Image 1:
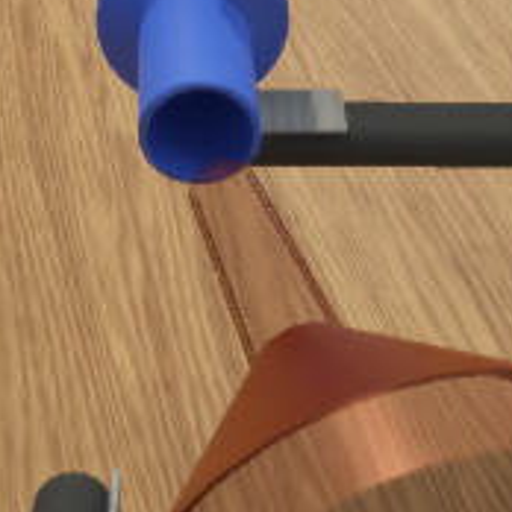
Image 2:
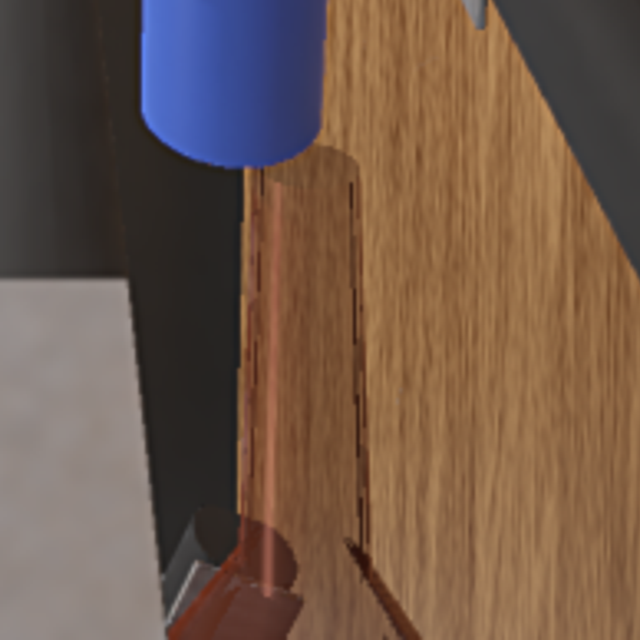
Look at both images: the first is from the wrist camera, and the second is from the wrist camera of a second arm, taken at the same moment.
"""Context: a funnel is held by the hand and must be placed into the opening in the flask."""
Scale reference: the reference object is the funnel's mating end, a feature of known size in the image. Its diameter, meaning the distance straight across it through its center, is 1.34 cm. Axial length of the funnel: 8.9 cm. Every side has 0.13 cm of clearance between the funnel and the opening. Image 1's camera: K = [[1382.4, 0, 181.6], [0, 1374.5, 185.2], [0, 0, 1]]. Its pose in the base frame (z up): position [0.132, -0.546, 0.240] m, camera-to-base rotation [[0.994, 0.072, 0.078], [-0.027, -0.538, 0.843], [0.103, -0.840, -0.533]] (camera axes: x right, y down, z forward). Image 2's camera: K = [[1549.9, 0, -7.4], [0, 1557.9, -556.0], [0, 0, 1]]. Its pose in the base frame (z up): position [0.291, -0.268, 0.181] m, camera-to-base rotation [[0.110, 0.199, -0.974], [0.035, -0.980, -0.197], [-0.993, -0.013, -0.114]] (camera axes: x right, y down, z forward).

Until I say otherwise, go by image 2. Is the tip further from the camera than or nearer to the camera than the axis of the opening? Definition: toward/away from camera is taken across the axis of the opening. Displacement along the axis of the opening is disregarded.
Nearer

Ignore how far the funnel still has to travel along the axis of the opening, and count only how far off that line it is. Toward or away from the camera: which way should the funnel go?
Away from the camera

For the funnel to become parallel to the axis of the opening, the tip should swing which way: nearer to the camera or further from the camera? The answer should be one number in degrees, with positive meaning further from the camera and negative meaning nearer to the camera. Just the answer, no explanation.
-12
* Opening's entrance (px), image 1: (199, 135)
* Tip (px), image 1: (223, 188)
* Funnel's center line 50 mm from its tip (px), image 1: (327, 413)
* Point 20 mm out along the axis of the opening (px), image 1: (204, 212)
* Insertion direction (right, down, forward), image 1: [-0.02, -0.57, 0.82]
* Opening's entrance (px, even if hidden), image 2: (230, 111)
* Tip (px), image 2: (306, 164)
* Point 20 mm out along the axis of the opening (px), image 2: (224, 279)
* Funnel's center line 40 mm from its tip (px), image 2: (305, 558)
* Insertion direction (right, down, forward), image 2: [0.00, -0.98, -0.20]
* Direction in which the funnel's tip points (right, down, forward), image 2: [0.00, -1.00, 0.01]
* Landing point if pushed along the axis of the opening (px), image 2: (307, 132)
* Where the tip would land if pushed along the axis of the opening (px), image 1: (222, 175)
